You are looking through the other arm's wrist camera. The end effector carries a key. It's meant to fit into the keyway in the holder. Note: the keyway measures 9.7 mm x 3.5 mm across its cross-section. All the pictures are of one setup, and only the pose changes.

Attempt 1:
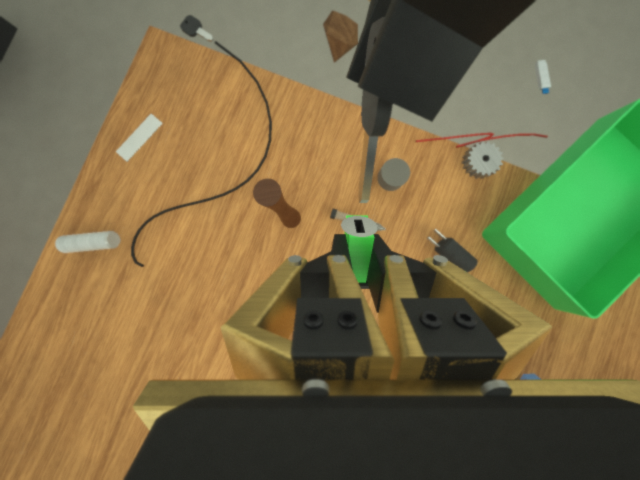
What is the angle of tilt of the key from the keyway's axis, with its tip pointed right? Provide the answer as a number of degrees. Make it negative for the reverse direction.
0

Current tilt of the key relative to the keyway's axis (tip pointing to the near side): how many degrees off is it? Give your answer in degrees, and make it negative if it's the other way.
0

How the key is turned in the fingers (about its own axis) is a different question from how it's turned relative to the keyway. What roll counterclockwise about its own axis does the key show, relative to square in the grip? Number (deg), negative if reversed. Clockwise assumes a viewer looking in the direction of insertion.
0

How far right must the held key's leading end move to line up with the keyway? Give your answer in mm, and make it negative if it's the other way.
0.0
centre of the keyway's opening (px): [359, 225]
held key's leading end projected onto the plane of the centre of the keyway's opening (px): [359, 225]
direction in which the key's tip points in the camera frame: [0.01, 0.78, 0.62]

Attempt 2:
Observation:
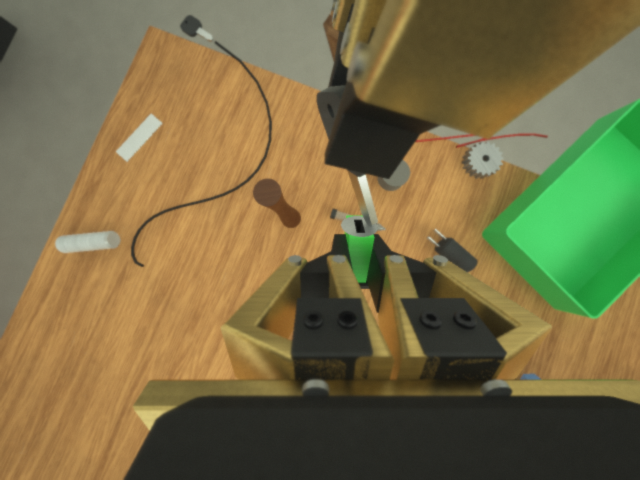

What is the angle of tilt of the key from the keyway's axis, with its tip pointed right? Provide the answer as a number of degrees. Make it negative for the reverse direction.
20

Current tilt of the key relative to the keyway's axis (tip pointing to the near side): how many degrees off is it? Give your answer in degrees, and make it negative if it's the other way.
-6

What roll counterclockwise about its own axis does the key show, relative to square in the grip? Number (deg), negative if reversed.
23

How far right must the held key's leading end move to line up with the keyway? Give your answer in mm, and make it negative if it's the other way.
-4.7
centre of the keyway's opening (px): [359, 225]
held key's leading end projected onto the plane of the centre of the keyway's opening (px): [370, 225]
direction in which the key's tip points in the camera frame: [0.36, 0.72, 0.59]

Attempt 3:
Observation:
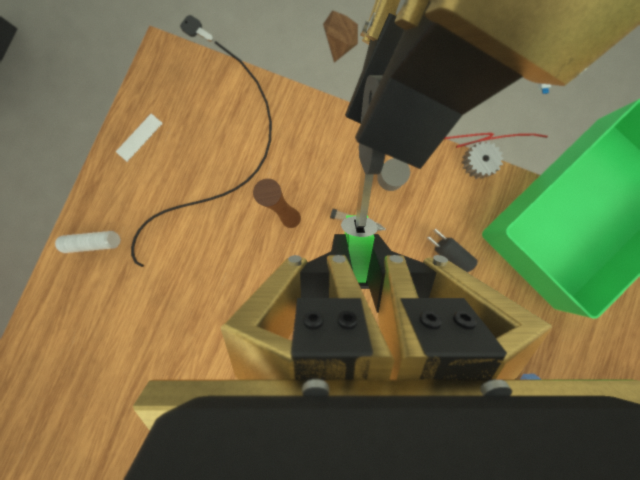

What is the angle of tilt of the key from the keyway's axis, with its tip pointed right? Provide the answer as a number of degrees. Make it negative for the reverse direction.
0

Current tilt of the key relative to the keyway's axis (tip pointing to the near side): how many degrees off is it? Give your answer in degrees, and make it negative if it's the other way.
0

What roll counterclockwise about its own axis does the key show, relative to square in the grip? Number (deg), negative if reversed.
0

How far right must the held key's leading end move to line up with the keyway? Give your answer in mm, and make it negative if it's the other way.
-0.2
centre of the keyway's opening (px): [359, 225]
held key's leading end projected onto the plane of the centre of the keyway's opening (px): [359, 226]
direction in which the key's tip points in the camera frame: [0.00, 0.78, 0.63]
